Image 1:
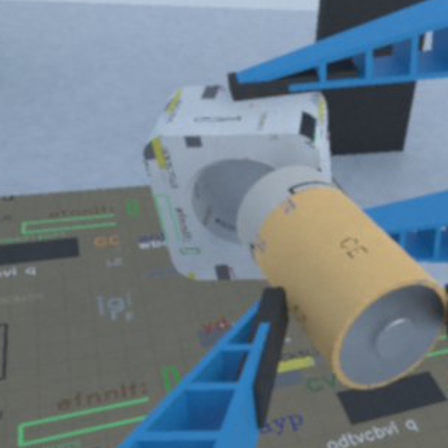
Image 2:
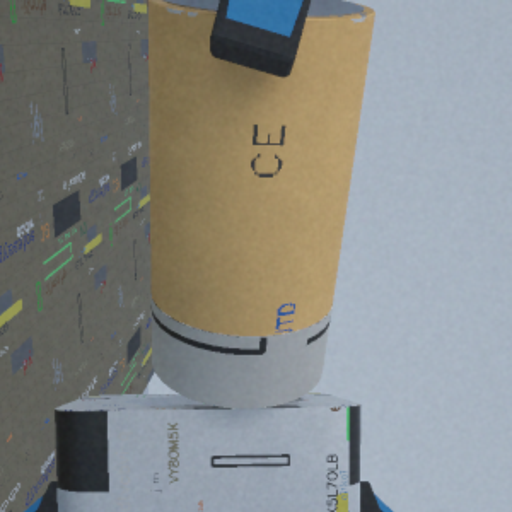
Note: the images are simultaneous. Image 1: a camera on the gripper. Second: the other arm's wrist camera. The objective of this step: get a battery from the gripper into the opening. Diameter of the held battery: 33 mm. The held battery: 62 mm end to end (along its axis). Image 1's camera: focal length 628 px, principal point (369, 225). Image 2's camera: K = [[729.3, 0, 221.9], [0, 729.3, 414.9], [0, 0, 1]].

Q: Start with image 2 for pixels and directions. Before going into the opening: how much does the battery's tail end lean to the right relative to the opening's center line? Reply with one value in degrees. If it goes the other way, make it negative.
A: 3
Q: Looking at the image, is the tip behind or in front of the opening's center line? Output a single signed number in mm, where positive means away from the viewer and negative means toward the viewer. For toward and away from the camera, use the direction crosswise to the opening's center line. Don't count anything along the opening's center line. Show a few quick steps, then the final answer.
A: Image 2: tip at (237, 362), opening at (215, 400)
Image 1: tip at (287, 213), opening at (243, 208)
Let g be the gap along the axis, d the offset away from image 2's camera, and s the offset to the right in image 2
s ≈ 4.7 mm
In image 2 it looks 7.3 mm out along the axis: 1.0 g + 0.06 d = 7.3
In image 1 it looks 13.0 mm across the axis (right is positive): -0.96 d - 0.29 s = 13.0
Solving: g = 8.2 mm, d = -15.0 mm
So: -15.0
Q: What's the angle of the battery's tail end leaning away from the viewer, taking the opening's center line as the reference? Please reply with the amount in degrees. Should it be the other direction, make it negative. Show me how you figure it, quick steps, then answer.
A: If it were straight, the battery would be seen about 89° from end-on
It's seen about 59° from end-on
Its tail end leans 89 - 59 = 30° toward the viewer, so its tip points away from the viewer
So: -30
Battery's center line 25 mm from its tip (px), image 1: (324, 256)
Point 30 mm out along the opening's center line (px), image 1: (227, 272)
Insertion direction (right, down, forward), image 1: [0.00, -0.62, 0.79]
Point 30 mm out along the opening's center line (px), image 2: (213, 258)
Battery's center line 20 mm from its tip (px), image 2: (243, 265)
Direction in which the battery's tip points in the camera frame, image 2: [-0.05, 0.82, 0.57]
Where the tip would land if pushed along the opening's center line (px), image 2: (237, 404)
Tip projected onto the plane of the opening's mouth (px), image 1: (289, 197)
